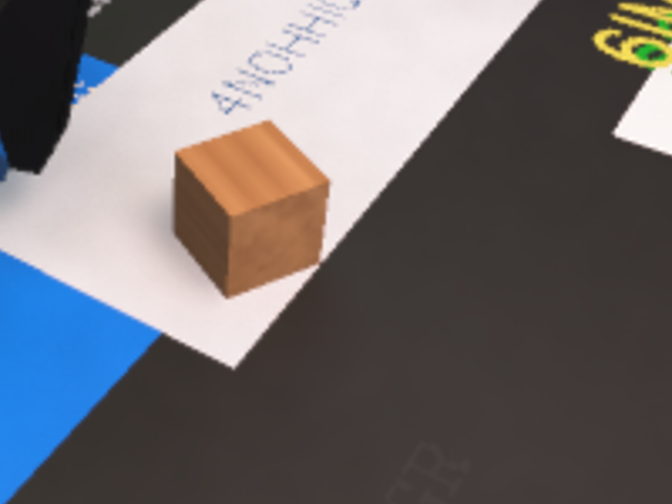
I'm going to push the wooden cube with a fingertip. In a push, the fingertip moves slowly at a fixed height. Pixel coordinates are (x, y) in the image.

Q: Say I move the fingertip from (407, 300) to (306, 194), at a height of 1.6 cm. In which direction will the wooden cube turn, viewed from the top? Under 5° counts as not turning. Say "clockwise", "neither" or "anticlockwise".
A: anticlockwise
